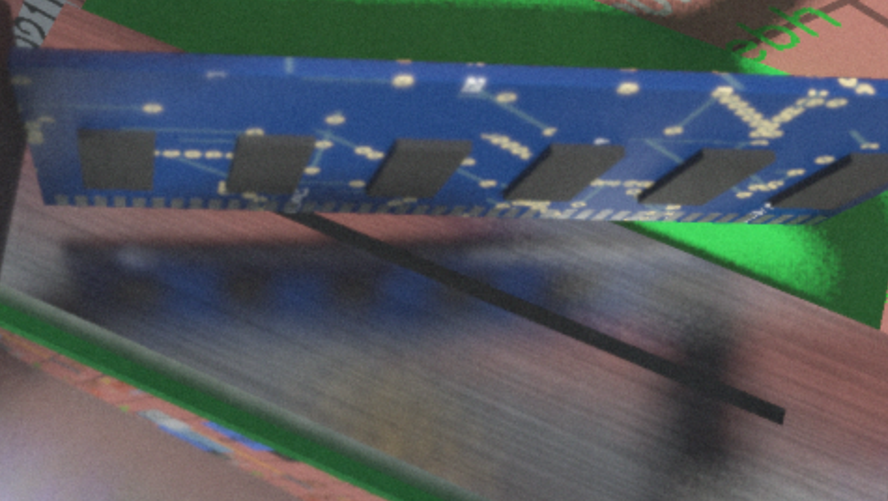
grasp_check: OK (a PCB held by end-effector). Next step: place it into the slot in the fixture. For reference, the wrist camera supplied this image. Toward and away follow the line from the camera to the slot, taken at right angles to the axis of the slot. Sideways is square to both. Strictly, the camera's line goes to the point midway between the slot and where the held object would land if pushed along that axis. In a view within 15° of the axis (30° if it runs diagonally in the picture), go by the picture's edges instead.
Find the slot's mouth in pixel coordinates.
[411, 261]

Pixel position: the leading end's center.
[438, 209]

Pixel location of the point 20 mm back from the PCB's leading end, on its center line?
[490, 150]

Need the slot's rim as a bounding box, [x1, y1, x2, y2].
[78, 117, 770, 419]

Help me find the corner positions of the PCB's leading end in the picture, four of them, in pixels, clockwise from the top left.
[64, 191], [793, 211], [796, 225], [63, 206]

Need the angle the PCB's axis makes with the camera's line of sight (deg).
21

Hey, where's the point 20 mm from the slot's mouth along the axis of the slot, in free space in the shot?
[446, 204]

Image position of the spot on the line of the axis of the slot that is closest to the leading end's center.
[420, 246]

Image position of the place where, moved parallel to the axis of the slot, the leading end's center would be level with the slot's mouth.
[428, 226]

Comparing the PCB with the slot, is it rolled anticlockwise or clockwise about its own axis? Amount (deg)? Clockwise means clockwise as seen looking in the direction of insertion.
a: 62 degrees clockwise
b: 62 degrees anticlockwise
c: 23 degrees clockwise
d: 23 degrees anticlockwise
d

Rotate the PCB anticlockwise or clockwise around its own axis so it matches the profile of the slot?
Clockwise

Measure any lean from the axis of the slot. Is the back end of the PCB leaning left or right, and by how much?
Right, 4°

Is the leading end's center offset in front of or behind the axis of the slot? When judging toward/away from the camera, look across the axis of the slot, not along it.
Behind

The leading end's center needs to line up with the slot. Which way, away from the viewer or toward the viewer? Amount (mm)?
4.7 mm toward
